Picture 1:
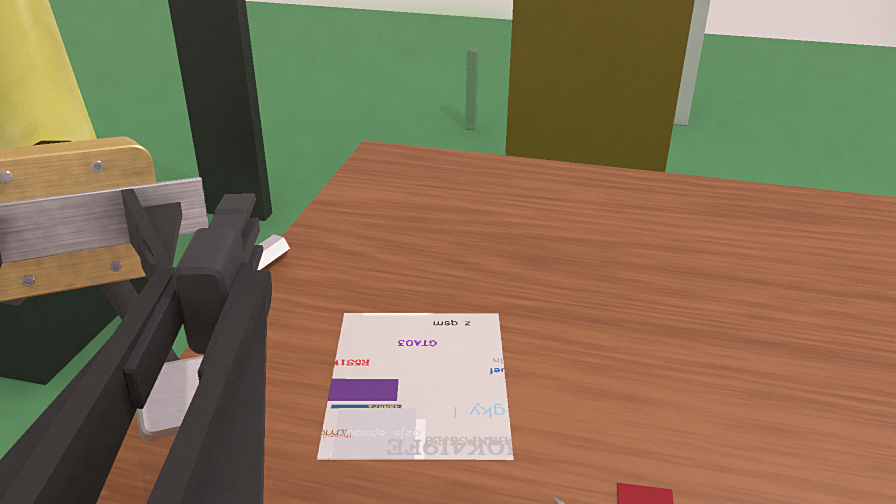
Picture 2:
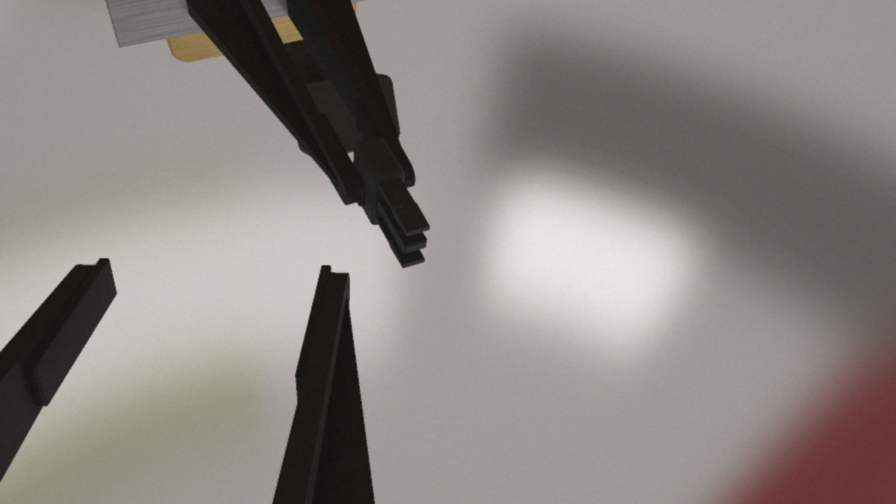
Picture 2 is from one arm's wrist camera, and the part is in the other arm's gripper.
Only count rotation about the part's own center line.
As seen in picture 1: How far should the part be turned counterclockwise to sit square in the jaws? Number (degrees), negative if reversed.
-3

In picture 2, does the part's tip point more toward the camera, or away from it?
toward
